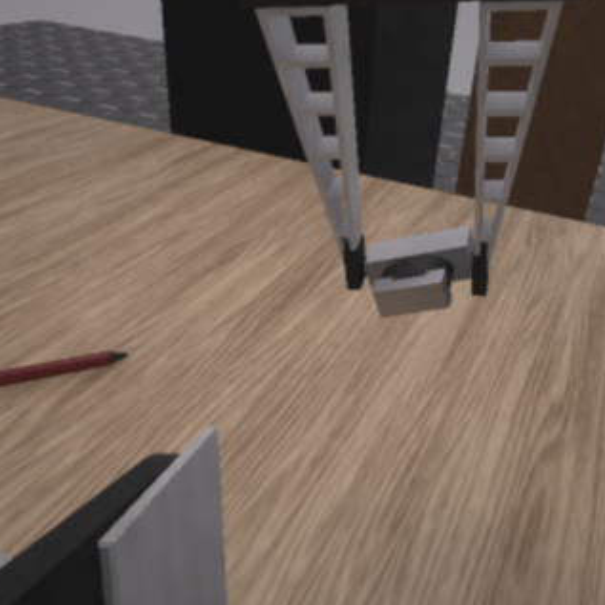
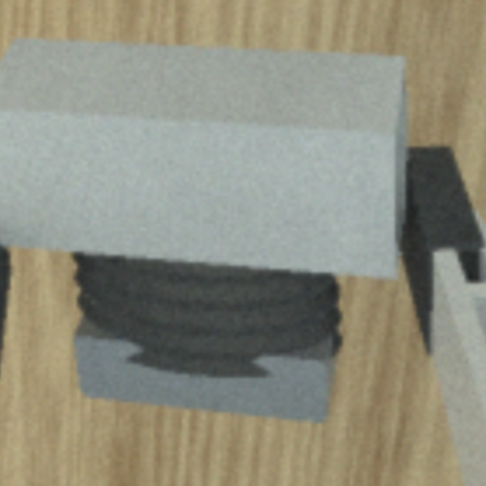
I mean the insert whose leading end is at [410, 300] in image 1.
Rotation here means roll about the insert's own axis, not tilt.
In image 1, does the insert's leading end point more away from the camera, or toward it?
Toward
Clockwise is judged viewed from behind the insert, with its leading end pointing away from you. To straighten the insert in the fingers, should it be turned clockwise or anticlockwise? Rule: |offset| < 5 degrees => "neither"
Anticlockwise
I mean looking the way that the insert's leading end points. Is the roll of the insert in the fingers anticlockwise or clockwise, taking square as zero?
Clockwise
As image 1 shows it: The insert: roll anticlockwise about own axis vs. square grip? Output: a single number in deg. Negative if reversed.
13
